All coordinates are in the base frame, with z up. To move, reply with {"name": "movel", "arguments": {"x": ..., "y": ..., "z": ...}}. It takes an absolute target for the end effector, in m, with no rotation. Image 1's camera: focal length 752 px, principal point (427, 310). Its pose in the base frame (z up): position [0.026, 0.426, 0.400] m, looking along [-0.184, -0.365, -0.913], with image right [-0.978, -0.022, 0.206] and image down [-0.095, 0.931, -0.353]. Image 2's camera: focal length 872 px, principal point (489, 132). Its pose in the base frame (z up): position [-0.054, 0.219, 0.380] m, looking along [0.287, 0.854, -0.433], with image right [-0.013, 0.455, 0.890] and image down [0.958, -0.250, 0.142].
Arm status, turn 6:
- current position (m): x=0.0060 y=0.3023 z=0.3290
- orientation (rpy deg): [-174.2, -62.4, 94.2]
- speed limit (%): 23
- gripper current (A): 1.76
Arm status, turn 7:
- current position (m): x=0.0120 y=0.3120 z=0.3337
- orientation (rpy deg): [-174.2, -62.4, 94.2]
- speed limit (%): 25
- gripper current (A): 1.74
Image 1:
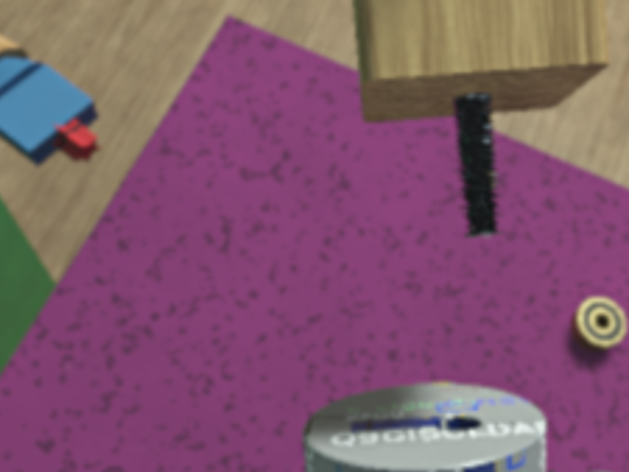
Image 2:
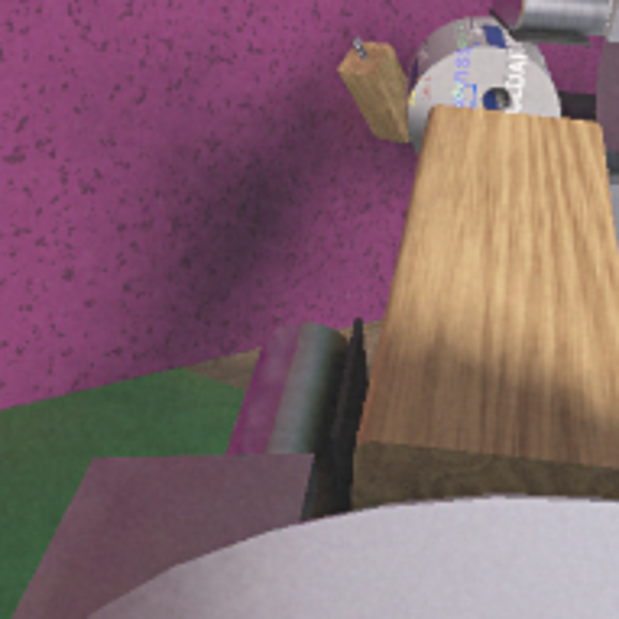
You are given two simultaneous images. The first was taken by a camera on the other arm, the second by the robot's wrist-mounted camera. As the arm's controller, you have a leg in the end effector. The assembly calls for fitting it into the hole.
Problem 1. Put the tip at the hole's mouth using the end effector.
{"name": "movel", "arguments": {"x": 0.0119, "y": 0.3364, "z": 0.3185}}
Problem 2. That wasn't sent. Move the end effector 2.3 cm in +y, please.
{"name": "movel", "arguments": {"x": 0.0120, "y": 0.3350, "z": 0.3337}}
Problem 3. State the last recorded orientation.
[-174.2, -62.4, 94.2]
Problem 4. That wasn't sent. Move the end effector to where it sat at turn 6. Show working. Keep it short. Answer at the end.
Now at x=0.0120 y=0.3120 z=0.3337
Move by x=-0.0060 y=-0.0097 z=-0.0047
x: 0.0120 - 0.0060 = 0.0060
y: 0.3120 - 0.0097 = 0.3023
z: 0.3337 - 0.0047 = 0.3290
So: {"name": "movel", "arguments": {"x": 0.0060, "y": 0.3023, "z": 0.3290}}
